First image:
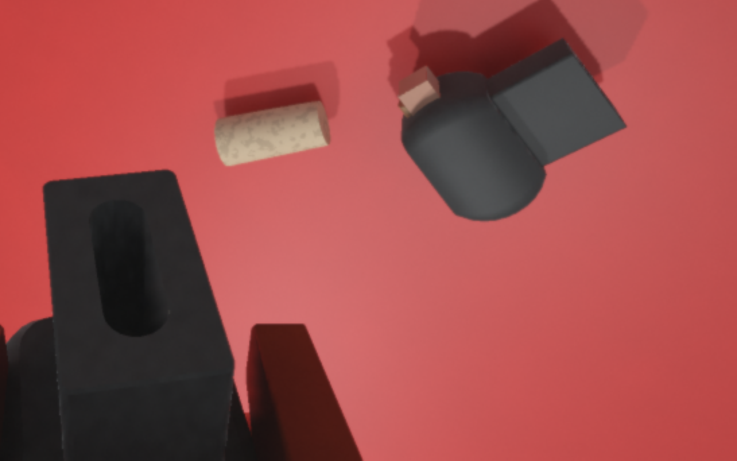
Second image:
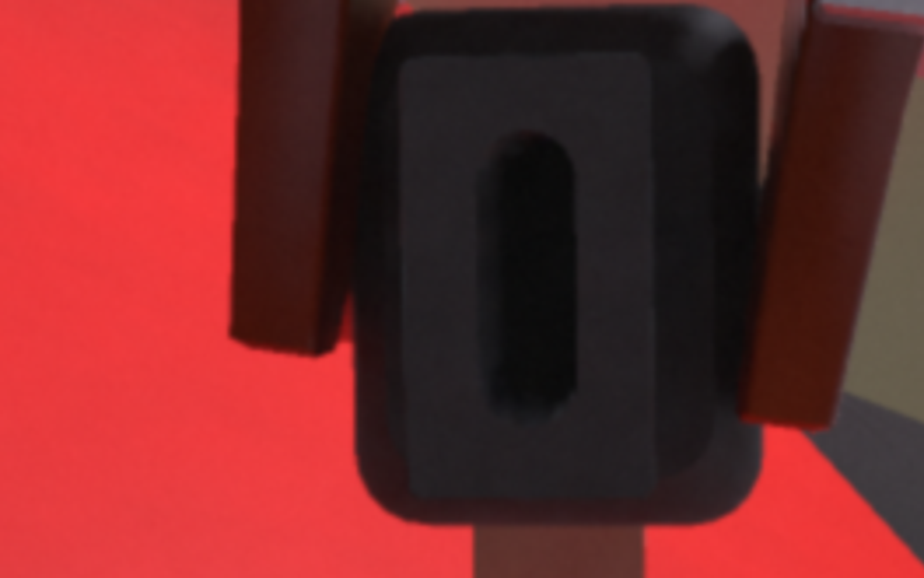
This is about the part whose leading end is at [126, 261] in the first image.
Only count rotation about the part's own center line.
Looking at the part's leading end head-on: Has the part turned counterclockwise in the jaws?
Yes

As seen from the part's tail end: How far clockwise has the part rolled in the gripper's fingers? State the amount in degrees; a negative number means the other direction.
+9

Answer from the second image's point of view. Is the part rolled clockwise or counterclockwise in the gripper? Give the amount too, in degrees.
9 degrees counterclockwise
